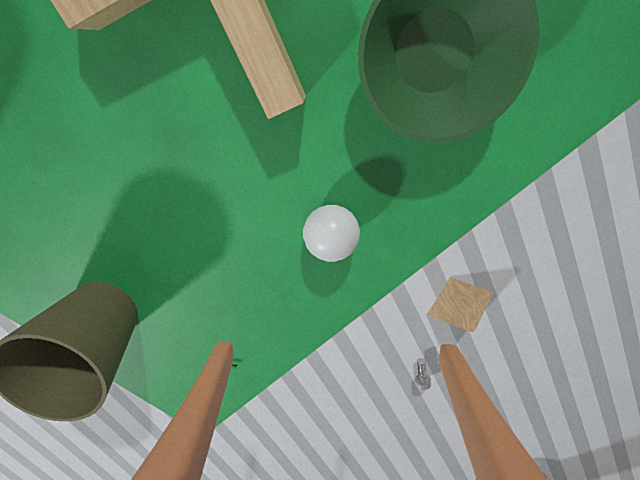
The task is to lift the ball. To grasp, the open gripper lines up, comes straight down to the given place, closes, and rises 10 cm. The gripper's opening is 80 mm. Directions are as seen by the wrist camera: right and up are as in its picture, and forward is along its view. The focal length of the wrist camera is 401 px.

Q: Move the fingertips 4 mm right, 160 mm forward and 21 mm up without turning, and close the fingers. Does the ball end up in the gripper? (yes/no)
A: no
